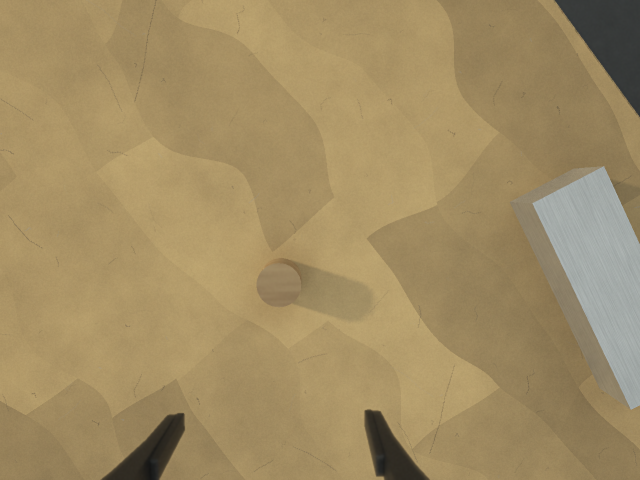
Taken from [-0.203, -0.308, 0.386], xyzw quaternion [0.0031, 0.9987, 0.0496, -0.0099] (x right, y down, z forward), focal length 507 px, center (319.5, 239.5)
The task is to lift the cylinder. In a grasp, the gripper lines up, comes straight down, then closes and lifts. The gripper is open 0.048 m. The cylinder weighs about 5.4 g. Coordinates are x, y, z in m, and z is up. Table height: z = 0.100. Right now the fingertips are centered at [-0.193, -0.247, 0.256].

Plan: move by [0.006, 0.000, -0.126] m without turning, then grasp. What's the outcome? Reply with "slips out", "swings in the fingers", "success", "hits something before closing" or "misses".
misses

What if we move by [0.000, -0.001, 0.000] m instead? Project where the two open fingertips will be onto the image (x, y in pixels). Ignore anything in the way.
[184, 417] and [364, 413]

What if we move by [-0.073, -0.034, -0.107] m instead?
[392, 246] and [492, 245]

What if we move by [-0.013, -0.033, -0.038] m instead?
[249, 274] and [391, 273]

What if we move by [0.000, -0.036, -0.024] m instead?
[200, 274] and [356, 272]

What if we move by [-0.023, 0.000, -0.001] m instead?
[270, 418] and [447, 415]

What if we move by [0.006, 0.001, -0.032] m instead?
[189, 378] and [335, 376]

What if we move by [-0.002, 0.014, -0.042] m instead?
[220, 404] and [356, 401]
